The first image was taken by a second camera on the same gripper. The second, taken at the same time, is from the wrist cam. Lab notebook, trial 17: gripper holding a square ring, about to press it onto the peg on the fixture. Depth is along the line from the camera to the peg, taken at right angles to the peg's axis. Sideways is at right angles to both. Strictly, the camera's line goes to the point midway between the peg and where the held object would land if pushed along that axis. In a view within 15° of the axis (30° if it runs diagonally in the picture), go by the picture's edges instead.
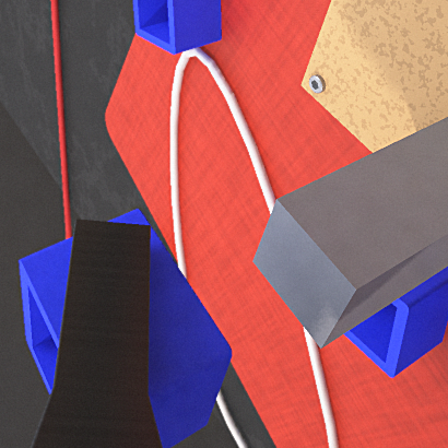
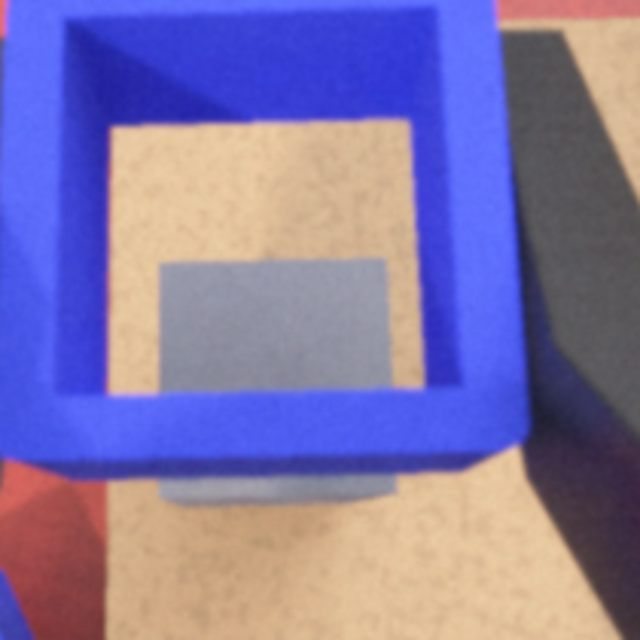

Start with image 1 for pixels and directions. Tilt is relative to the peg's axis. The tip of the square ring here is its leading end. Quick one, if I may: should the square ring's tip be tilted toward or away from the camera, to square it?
Away
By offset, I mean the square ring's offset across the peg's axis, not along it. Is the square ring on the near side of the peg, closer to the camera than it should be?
No
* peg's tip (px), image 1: (298, 274)
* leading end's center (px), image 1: (172, 316)
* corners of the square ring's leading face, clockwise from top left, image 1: (138, 204), (235, 351), (207, 426), (128, 290)
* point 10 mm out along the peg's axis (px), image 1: (255, 298)
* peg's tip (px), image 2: (275, 375)
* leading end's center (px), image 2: (262, 270)
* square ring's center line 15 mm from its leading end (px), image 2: (256, 219)
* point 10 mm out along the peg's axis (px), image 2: (279, 361)
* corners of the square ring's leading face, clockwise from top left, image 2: (67, 87), (451, 76), (478, 473), (57, 482)
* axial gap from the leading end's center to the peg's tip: 24 mm
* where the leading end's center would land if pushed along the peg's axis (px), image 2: (258, 321)
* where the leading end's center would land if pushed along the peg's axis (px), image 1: (280, 258)
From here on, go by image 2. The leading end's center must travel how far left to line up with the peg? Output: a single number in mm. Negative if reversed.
-1
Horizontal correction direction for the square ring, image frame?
right
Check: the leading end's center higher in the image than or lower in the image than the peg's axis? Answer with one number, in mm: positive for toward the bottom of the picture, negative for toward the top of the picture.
-5
